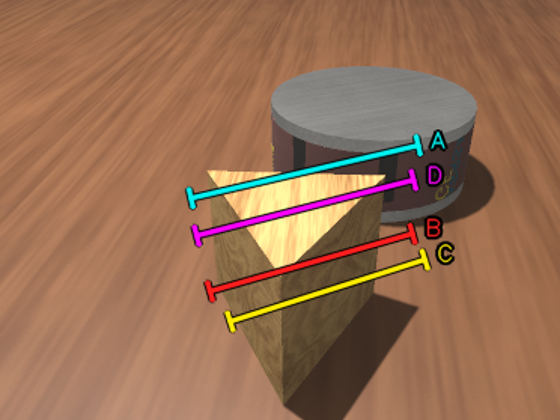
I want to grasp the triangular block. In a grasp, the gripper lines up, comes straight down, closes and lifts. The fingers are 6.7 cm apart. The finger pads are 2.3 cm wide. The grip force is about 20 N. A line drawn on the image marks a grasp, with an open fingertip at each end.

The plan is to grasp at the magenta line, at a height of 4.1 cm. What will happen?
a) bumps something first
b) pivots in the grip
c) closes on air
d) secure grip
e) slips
d
